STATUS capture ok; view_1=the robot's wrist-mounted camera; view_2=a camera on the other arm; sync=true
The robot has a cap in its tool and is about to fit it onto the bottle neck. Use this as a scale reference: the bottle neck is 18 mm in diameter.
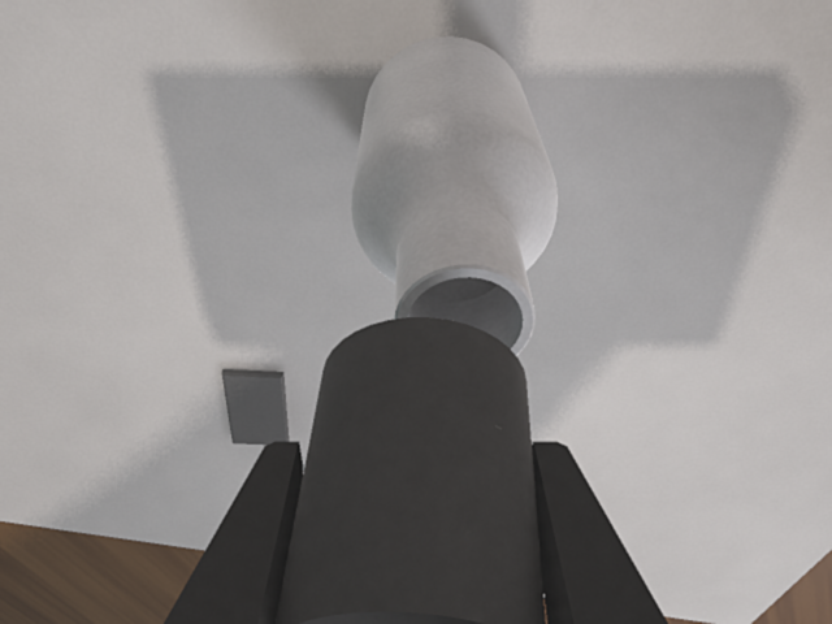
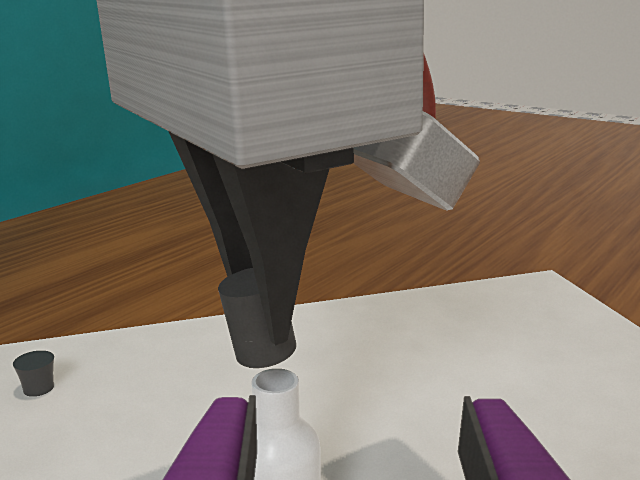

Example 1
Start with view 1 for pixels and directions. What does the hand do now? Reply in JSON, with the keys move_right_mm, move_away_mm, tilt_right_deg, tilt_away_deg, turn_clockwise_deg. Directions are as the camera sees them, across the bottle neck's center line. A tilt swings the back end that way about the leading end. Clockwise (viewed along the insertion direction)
{"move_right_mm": 5.3, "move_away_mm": -0.3, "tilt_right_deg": 4, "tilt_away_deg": -9, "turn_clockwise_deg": 0}
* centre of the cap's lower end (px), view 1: [424, 384]
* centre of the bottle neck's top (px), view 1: [464, 325]
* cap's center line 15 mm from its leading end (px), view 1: [417, 503]
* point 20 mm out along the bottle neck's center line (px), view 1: [476, 444]
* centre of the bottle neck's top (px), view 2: [275, 380]
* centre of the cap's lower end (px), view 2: [266, 350]
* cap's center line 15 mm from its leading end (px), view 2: [258, 316]
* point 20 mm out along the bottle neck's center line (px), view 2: [273, 333]
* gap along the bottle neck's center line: 0.0103 m
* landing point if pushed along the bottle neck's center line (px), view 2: [267, 374]
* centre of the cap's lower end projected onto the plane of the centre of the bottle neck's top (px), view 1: [423, 329]
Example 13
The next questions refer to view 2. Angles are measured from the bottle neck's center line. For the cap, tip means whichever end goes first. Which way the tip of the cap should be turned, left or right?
It should be turned to the left.
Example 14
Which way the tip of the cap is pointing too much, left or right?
It points too much to the right.
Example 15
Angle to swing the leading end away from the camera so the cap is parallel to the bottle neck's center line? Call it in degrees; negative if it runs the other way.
-1
